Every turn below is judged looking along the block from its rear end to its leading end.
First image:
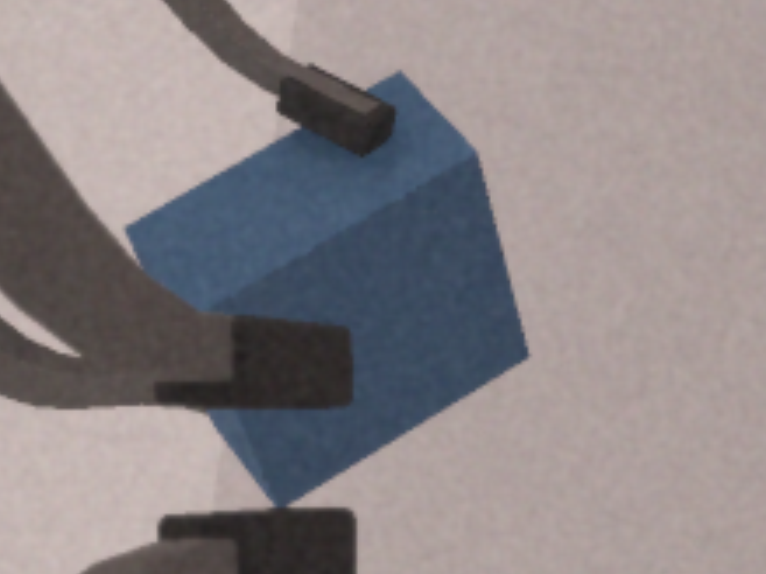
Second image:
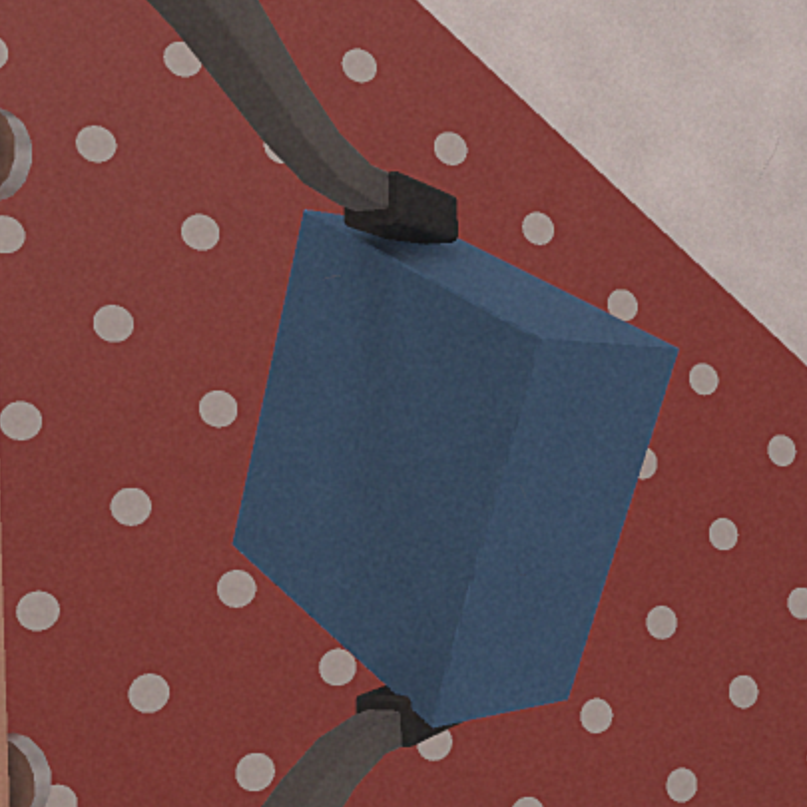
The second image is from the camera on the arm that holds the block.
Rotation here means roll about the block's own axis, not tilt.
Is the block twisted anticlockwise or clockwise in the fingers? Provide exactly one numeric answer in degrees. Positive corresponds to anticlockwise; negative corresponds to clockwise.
-24

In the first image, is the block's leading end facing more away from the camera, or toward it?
toward
